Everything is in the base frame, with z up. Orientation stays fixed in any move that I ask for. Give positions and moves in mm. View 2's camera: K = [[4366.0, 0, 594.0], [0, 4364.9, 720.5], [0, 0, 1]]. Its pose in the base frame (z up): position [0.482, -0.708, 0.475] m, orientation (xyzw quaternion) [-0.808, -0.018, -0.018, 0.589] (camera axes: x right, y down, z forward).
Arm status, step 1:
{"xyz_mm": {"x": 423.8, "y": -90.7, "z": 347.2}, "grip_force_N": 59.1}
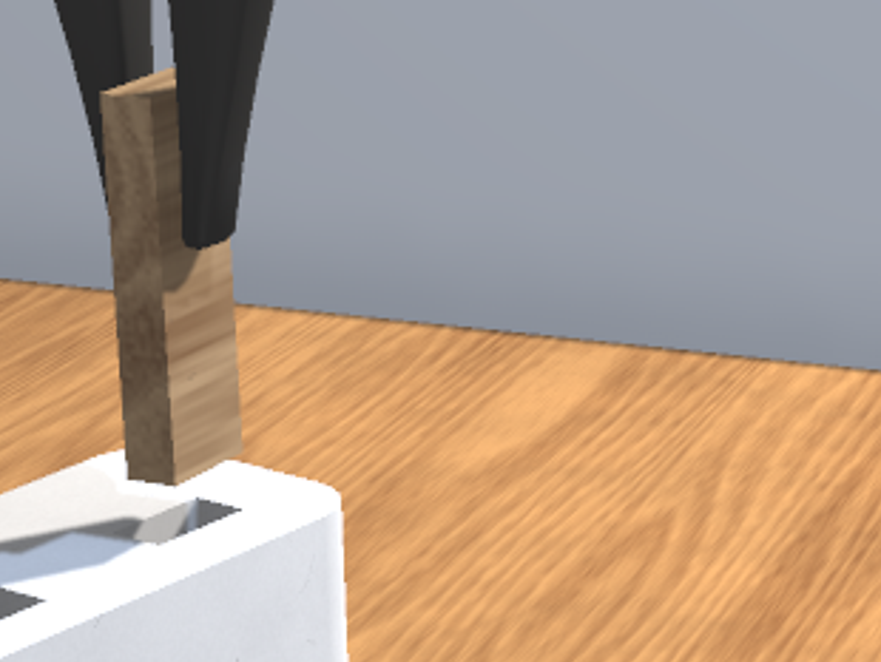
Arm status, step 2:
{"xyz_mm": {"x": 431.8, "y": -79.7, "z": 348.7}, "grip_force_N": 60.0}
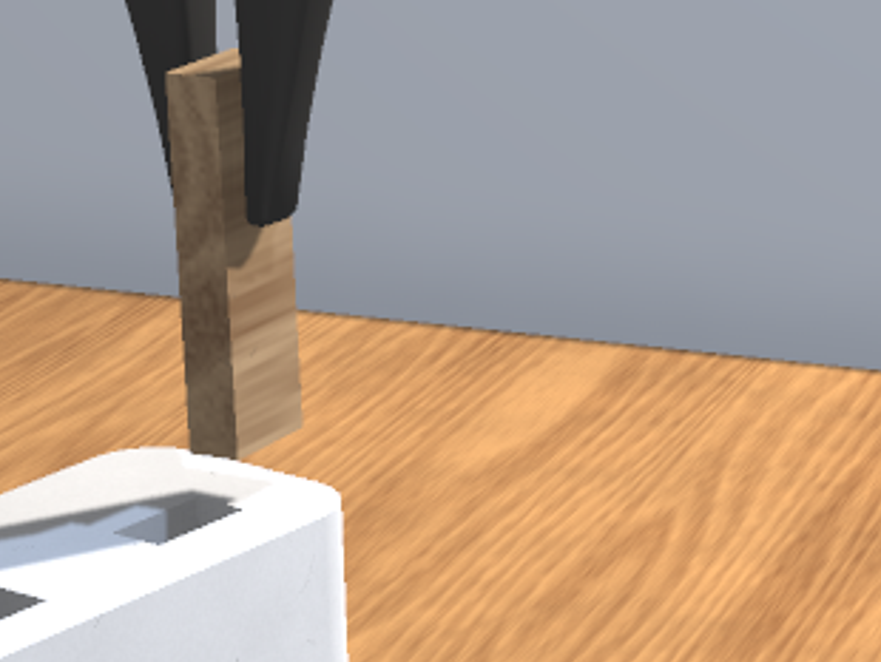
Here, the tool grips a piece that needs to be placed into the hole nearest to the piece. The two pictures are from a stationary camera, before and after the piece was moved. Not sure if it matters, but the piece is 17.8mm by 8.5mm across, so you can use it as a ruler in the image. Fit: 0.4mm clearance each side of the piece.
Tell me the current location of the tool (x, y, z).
{"x": 431.8, "y": -79.7, "z": 348.7}
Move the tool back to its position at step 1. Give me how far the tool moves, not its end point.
{"x": -8.0, "y": -11.0, "z": -1.5}
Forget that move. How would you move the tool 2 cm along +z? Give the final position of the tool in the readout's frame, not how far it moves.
{"x": 431.8, "y": -79.7, "z": 368.7}
